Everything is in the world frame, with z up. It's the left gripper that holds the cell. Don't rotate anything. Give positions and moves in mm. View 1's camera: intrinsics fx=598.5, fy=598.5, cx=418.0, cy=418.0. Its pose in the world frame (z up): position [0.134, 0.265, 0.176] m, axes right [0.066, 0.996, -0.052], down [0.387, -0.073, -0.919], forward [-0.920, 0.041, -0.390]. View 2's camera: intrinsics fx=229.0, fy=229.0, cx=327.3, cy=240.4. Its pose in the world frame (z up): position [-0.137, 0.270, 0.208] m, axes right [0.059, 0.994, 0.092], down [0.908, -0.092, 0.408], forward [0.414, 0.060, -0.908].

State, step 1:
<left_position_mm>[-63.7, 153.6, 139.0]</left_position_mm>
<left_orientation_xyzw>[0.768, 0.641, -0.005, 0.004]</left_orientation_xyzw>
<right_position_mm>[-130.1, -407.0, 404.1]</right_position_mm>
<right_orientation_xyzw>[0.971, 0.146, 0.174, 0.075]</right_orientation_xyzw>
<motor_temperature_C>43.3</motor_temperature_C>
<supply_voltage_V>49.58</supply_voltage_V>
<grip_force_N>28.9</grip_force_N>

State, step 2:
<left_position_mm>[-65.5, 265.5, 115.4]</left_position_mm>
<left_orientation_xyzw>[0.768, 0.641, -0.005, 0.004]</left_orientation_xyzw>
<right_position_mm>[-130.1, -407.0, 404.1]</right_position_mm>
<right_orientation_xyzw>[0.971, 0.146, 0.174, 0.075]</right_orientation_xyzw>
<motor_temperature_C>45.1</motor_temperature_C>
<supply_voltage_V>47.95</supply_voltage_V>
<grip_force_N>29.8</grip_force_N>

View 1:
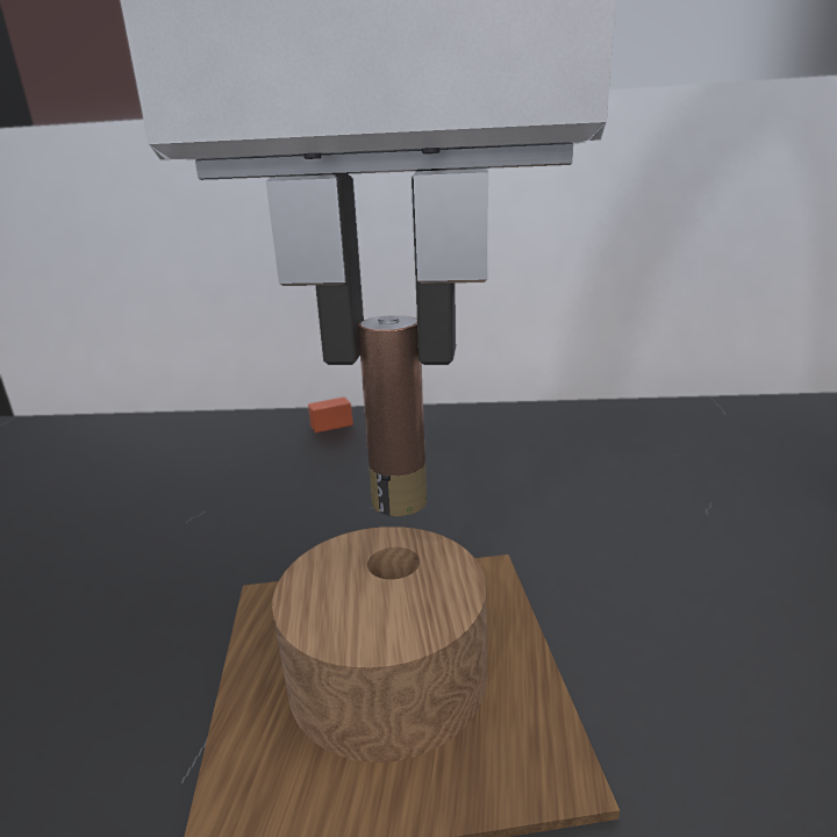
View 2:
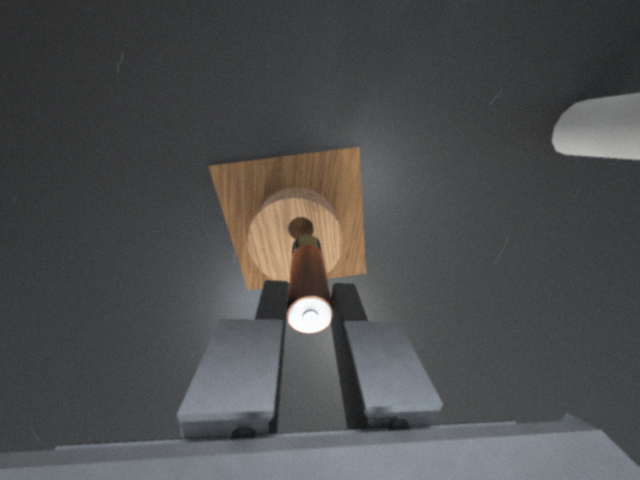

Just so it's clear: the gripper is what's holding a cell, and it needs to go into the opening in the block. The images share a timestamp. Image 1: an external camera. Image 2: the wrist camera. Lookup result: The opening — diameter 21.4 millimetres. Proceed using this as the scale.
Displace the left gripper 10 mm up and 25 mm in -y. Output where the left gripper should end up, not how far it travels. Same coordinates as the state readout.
[-65.5, 240.5, 125.4]
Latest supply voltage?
47.95 V
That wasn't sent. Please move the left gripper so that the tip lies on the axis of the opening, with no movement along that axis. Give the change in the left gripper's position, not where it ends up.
[-3.2, -4.2, 0.0]
